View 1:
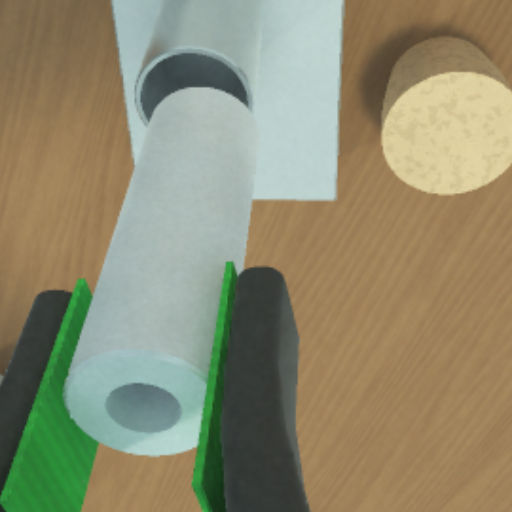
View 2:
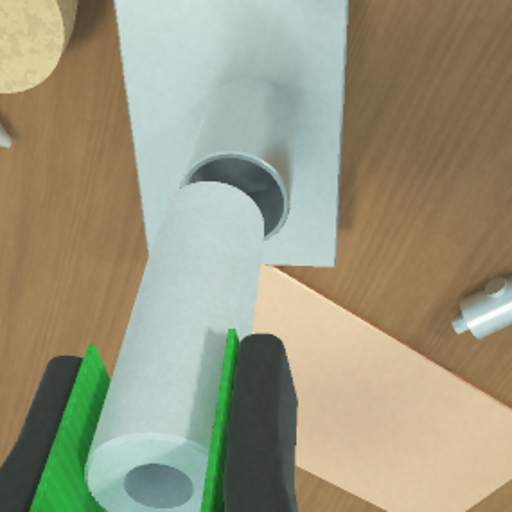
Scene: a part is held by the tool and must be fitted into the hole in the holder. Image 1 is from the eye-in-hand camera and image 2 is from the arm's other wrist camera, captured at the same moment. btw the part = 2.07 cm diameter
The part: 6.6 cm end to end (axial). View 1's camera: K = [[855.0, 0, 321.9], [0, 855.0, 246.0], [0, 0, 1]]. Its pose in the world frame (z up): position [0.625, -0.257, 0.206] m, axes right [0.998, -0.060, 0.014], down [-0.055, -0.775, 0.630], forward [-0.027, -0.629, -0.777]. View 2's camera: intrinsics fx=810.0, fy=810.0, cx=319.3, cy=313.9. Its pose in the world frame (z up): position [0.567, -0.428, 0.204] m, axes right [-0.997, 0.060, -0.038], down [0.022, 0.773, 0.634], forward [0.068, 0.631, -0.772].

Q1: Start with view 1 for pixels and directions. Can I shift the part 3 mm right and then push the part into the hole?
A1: Not yet. That move goes the wrong way. Shift the part 3 mm left. Then slide it straight in.
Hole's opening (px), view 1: [194, 102]
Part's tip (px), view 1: [204, 135]
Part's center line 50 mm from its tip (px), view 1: [162, 322]
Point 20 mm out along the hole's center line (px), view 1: [183, 158]
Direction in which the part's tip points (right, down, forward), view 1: [0.01, -0.63, 0.77]
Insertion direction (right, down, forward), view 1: [-0.01, -0.63, 0.78]
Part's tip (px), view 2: [213, 226]
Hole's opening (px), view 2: [234, 202]
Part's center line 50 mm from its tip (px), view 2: [175, 405]
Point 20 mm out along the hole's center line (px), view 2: [222, 256]
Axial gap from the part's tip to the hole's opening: 11 mm
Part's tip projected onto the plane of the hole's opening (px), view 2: [220, 197]
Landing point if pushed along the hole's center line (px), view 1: [209, 106]
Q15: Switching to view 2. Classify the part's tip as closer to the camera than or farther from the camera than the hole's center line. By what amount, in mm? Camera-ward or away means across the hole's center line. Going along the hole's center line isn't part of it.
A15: 0 mm
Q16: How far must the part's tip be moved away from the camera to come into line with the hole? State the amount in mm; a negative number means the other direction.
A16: 0
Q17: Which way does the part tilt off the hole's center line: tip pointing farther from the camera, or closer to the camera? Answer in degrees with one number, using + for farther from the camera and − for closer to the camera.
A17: +0.6
